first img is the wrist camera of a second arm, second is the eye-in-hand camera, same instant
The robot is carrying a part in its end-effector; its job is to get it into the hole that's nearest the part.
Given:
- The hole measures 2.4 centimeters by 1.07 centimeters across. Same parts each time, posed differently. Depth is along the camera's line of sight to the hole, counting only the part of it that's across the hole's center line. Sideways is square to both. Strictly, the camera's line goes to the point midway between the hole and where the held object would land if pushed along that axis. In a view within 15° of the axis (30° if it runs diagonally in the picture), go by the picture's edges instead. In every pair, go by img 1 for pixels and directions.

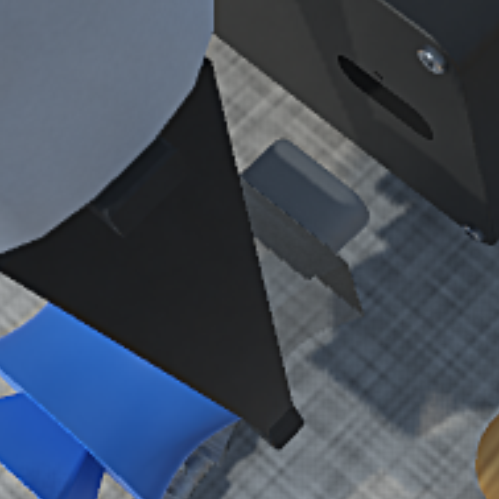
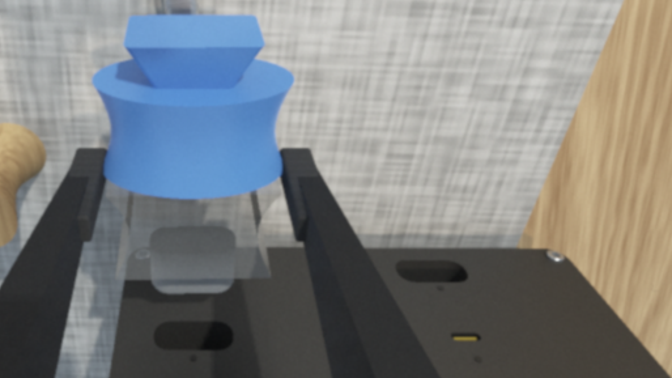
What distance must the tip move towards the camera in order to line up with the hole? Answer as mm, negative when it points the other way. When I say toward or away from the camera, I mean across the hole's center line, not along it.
4
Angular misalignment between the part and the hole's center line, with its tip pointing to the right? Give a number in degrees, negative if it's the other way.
2
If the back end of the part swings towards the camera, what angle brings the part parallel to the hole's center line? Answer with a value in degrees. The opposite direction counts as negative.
-3
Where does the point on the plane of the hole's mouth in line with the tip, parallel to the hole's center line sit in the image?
(390, 111)
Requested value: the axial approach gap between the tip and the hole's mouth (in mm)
18 mm

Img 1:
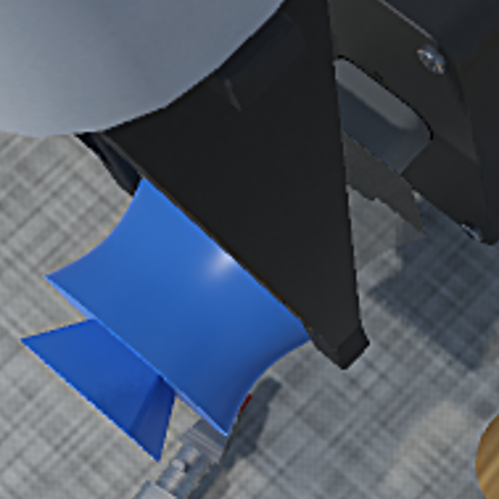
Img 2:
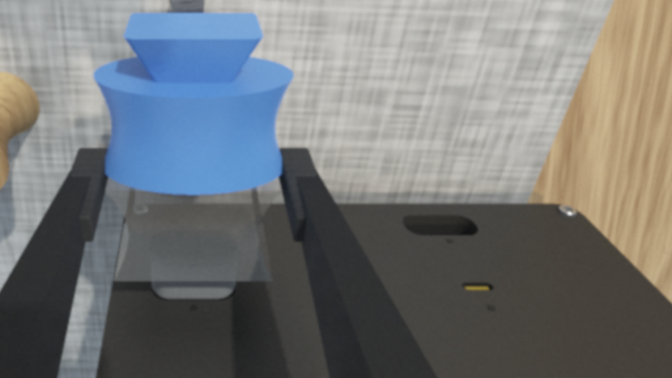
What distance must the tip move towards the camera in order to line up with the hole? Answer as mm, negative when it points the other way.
0
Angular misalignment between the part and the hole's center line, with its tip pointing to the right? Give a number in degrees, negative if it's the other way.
0
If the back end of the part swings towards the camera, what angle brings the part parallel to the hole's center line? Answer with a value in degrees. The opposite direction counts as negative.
0
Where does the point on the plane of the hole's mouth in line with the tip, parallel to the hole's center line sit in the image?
(385, 97)
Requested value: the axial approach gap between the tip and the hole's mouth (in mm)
0 mm
